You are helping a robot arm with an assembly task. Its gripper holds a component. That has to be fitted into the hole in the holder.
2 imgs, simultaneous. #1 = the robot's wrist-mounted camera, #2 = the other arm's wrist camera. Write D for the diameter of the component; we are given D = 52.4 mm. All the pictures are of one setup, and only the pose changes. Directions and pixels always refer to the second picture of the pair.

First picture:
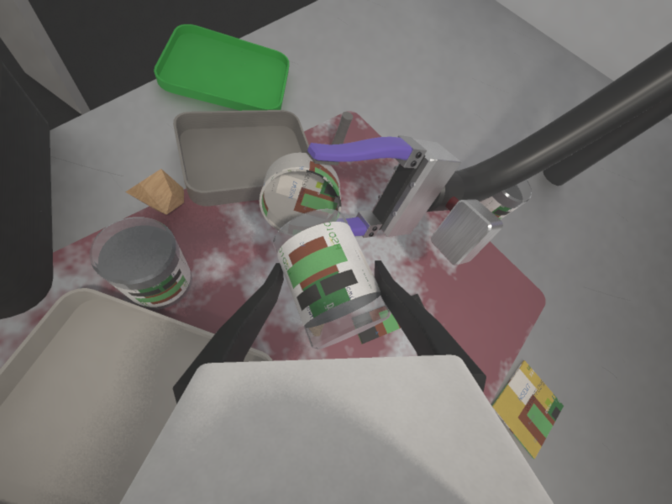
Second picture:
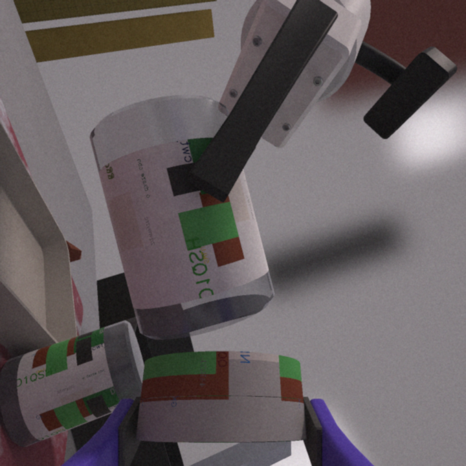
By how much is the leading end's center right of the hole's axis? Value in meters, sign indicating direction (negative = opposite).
-0.006

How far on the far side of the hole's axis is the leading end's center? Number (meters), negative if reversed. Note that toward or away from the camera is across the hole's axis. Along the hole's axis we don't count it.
-0.008

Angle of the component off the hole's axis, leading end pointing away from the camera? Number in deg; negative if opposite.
+29.1

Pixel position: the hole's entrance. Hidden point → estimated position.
(222, 365)

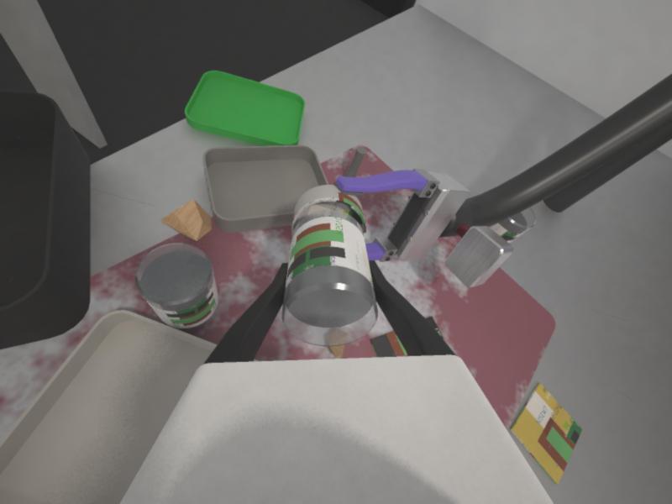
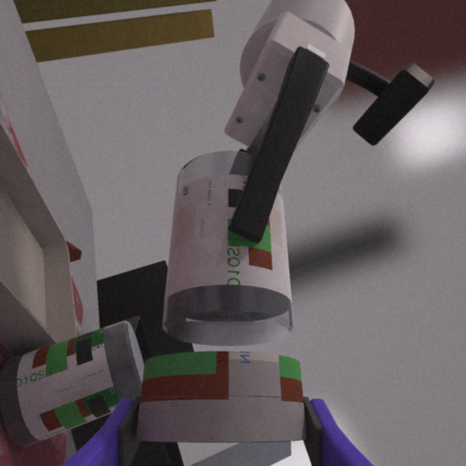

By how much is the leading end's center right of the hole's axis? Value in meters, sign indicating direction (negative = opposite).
+0.002

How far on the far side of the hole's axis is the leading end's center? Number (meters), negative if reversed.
+0.001

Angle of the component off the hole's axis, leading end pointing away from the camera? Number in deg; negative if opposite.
0.0

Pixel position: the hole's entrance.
(222, 365)
